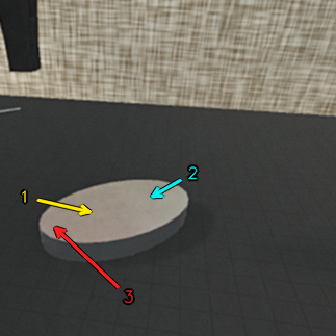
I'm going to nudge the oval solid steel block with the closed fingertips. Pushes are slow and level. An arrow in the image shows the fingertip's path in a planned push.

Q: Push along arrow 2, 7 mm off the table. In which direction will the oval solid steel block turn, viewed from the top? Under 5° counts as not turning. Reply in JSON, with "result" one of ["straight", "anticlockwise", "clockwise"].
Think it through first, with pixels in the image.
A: The push goes from (180, 180) to (152, 196).
In the image, it goes mostly left.
The center of mass is at (118, 215).
The push's line passes through the center of mass.
Pushing left, through the center of mass, slides it with almost no turn.
Answer: {"result": "straight"}
